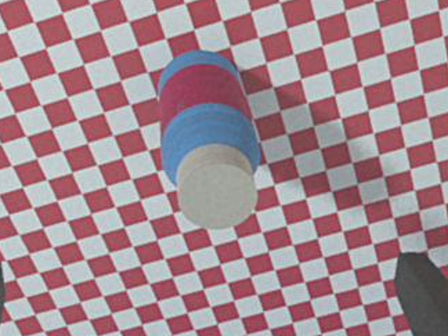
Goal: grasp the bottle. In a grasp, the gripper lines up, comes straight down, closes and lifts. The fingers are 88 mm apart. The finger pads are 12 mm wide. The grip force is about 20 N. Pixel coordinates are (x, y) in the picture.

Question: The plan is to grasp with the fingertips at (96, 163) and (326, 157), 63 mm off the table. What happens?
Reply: It's held firmly, and lifts cleanly.
